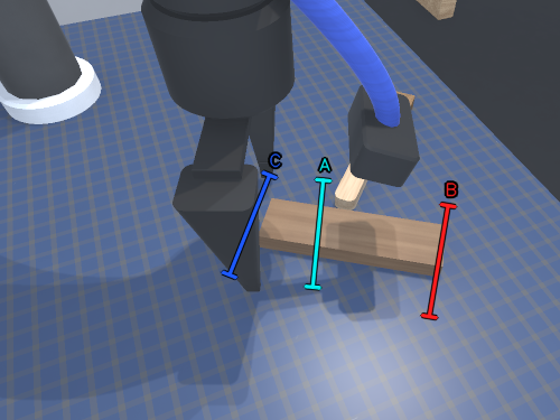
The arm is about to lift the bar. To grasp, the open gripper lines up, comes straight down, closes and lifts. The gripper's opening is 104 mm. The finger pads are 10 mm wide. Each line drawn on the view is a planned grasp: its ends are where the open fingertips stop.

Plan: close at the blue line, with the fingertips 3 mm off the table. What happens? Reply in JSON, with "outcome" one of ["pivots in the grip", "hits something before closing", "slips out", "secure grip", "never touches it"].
{"outcome": "never touches it"}
